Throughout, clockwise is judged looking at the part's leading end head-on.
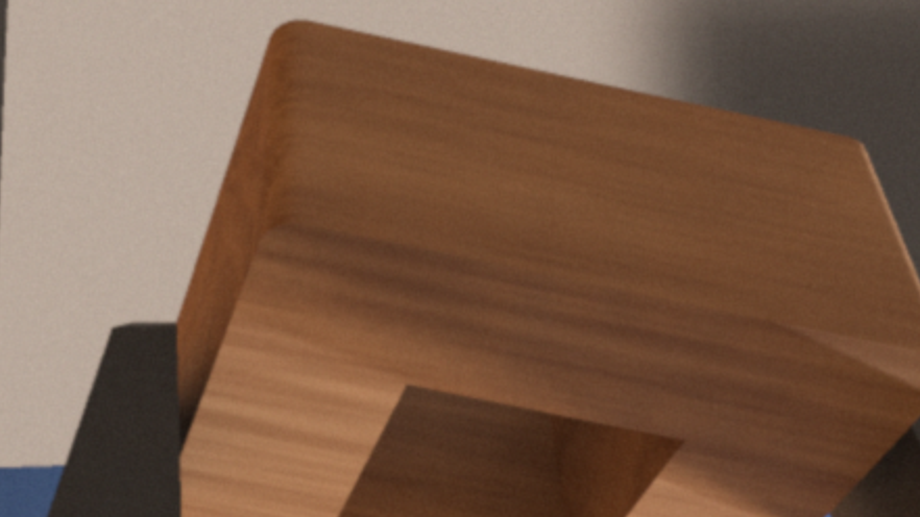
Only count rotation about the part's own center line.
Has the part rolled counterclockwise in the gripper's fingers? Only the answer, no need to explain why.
Yes
